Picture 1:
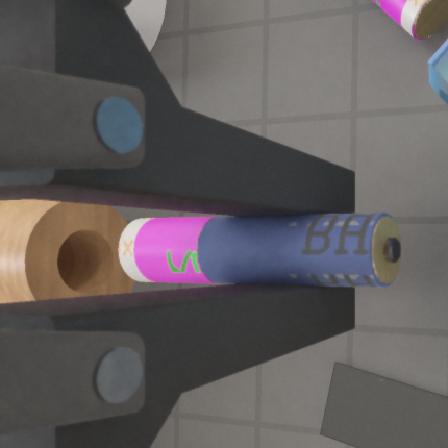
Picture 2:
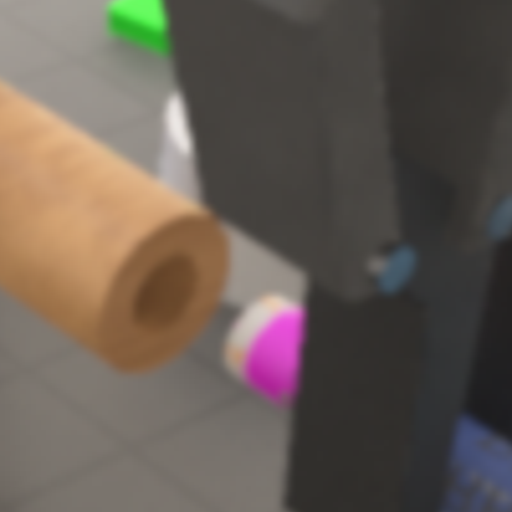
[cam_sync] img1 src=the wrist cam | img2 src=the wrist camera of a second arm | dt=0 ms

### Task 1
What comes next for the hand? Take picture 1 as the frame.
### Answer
Shift the gripped part 1.9 mm toward the bottom of the picture and 0.9 mm to the far side. Then slide it straight in.
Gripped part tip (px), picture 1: (143, 250)
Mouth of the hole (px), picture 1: (86, 261)
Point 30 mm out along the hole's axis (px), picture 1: (230, 262)
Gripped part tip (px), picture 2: (255, 334)
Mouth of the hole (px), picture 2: (165, 294)
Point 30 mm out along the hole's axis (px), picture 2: (344, 415)
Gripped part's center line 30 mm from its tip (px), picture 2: (446, 461)
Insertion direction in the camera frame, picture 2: [-0.66, -0.49, 0.58]
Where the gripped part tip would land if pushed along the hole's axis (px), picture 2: (177, 283)
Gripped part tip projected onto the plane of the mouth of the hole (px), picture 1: (82, 250)
